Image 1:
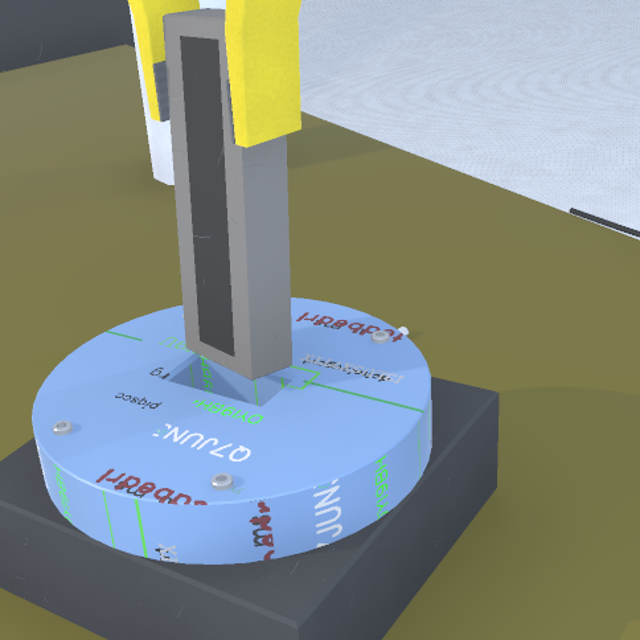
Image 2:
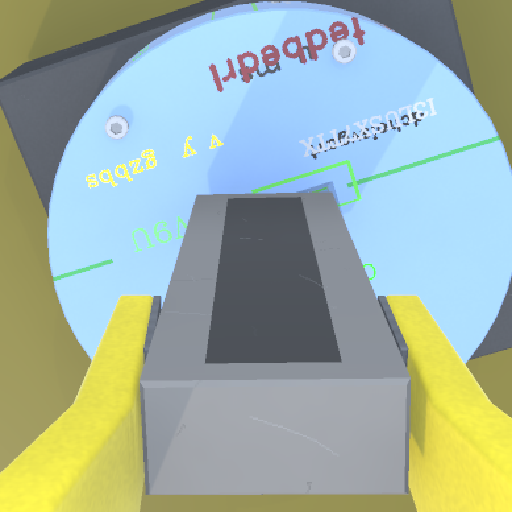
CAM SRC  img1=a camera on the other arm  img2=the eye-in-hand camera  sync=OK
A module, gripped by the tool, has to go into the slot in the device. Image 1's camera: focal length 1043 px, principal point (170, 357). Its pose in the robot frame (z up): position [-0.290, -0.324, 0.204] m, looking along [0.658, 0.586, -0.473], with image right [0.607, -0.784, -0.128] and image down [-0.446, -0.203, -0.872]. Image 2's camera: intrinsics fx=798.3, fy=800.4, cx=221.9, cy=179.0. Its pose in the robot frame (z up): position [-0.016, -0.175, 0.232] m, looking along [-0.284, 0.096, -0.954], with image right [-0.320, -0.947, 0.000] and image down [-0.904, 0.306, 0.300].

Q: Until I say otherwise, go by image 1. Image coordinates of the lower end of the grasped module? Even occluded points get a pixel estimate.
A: (237, 357)
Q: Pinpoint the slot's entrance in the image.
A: (228, 376)
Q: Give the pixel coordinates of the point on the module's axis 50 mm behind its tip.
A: (229, 188)
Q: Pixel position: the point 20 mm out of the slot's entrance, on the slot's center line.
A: (221, 314)
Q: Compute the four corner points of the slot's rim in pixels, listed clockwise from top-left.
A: (166, 377), (199, 352), (292, 376), (260, 403)
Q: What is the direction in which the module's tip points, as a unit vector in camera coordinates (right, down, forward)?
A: [0.07, 0.91, 0.40]
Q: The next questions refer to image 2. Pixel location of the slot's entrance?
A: (272, 239)
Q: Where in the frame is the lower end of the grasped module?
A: (264, 223)
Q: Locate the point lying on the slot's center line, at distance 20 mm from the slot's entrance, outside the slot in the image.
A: (277, 274)
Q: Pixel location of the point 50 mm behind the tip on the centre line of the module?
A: (268, 300)
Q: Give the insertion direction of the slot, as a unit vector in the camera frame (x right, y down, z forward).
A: [0.00, -0.30, 0.95]
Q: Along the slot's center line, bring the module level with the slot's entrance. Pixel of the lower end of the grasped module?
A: (264, 218)
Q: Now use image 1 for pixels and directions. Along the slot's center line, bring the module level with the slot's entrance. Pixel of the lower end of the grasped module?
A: (239, 367)
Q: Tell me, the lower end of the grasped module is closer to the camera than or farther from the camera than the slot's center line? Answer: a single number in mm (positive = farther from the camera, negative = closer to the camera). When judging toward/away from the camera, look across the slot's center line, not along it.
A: +4.7
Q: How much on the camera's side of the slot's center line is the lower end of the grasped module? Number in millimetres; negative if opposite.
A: -4.7
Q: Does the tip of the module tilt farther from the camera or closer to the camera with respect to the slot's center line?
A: closer
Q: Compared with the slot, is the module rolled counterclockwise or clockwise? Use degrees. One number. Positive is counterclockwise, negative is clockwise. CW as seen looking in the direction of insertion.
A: -17
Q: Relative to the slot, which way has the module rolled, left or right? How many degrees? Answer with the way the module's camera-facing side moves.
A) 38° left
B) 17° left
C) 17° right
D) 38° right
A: B
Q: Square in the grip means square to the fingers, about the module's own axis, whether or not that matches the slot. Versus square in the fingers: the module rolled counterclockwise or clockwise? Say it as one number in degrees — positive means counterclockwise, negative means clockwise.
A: +2
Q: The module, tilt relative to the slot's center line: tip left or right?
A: left
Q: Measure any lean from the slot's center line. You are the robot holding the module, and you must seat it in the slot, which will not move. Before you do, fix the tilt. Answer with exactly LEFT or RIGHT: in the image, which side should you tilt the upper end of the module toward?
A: LEFT
